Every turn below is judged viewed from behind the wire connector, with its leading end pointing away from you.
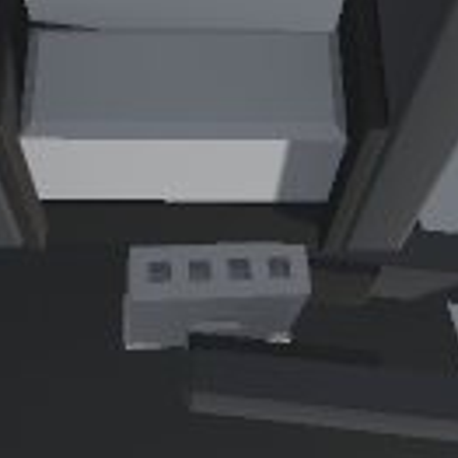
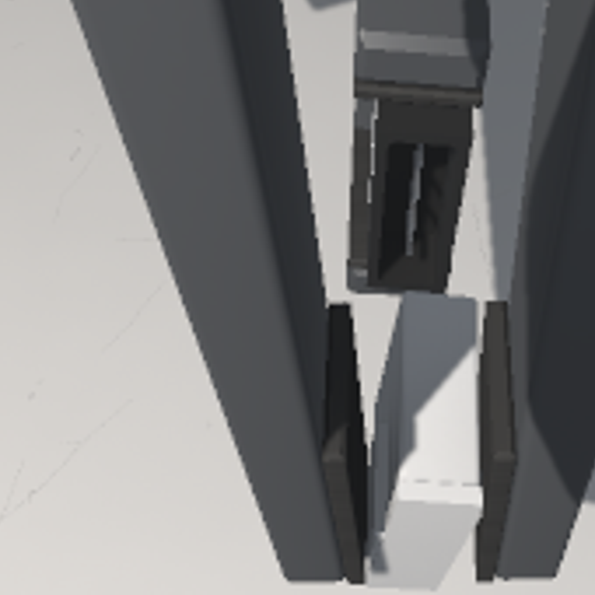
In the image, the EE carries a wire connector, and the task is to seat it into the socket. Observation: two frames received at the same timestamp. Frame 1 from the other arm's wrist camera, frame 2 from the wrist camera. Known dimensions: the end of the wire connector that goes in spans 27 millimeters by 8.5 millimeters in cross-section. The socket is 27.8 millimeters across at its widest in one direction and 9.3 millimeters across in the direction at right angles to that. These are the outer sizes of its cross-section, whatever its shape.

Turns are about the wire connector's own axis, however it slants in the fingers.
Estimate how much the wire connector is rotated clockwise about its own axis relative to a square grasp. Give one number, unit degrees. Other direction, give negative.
9.5

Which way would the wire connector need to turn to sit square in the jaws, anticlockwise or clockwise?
Anticlockwise
